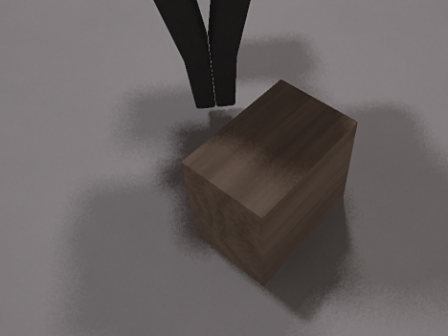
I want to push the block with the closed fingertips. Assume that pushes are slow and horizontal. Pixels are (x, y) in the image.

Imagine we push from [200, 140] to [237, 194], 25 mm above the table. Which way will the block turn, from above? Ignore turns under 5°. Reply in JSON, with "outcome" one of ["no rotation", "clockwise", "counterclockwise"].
{"outcome": "counterclockwise"}
